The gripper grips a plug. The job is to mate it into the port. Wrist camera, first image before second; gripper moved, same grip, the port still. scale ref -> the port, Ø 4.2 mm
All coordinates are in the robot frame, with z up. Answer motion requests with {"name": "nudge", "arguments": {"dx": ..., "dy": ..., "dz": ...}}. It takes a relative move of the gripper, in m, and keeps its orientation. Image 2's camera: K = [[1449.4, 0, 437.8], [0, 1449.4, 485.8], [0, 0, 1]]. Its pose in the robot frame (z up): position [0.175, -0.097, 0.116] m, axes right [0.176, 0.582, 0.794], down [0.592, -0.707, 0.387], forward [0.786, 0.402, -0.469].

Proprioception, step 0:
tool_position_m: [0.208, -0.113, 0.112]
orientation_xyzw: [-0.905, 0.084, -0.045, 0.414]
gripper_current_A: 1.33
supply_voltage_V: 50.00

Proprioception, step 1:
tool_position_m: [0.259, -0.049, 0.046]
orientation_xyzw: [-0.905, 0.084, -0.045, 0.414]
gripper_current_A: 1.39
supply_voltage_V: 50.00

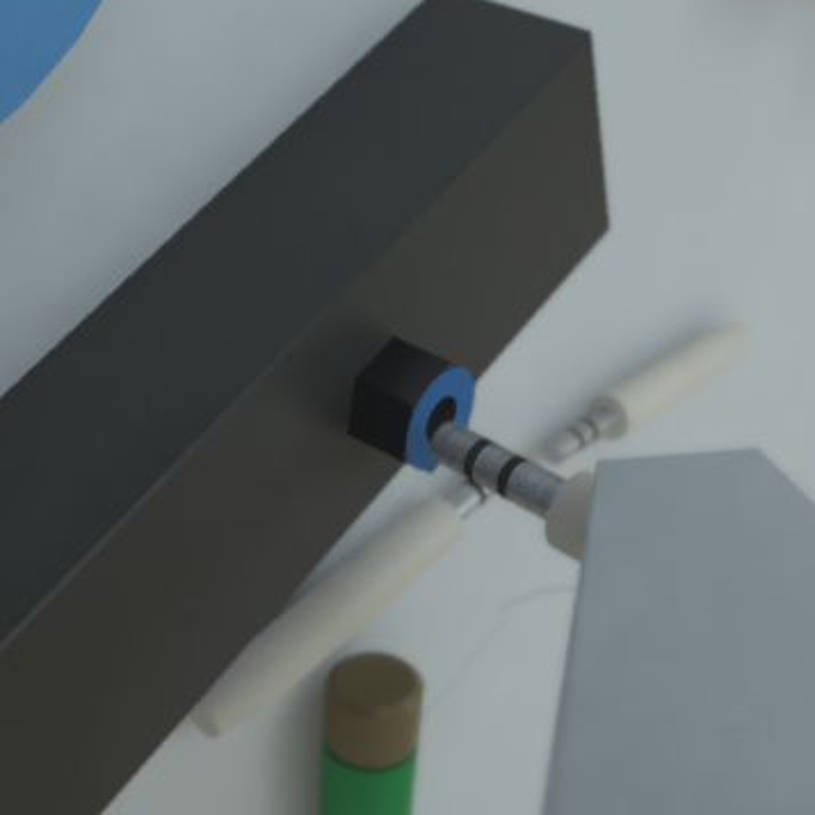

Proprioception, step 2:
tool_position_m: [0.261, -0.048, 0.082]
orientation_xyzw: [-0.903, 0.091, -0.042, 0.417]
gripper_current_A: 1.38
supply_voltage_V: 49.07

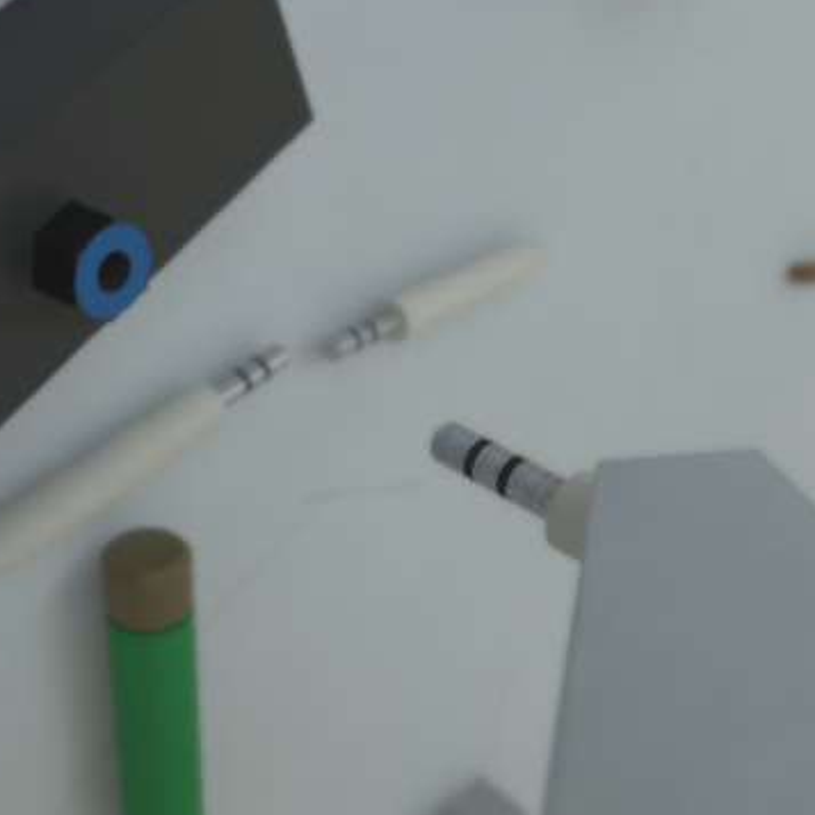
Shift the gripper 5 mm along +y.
{"name": "nudge", "arguments": {"dx": 0.000, "dy": 0.005, "dz": 0.000}}
